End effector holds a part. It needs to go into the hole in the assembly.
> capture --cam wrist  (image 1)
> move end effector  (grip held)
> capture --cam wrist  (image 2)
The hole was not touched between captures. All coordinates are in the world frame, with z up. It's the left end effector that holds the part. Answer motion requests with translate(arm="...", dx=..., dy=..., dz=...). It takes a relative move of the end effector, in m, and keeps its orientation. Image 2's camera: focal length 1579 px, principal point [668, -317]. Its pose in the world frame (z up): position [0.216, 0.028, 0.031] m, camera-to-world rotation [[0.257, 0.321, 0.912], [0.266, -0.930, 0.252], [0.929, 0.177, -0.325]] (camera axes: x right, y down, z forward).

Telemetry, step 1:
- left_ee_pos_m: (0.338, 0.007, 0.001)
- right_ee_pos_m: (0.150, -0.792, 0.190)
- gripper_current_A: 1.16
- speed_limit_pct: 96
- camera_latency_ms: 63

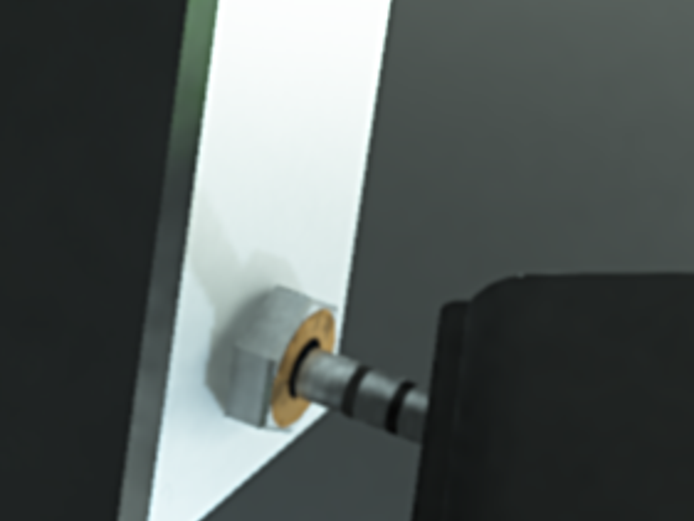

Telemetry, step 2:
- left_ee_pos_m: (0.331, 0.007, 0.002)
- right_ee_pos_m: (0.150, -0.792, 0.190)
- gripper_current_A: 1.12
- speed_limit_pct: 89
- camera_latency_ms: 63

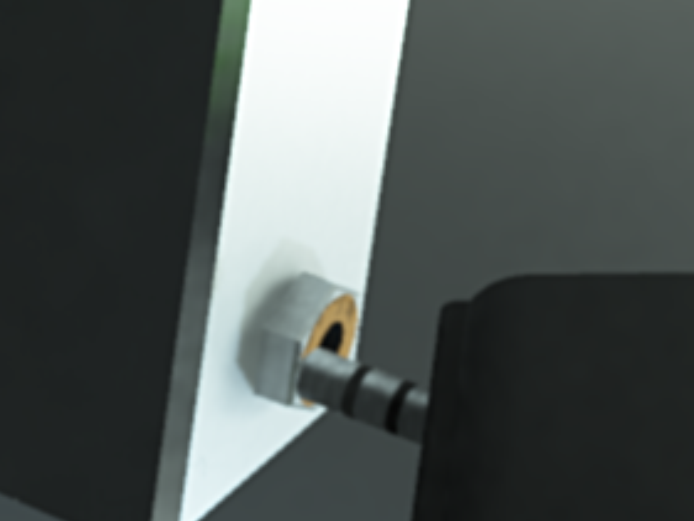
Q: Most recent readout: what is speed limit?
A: 89%
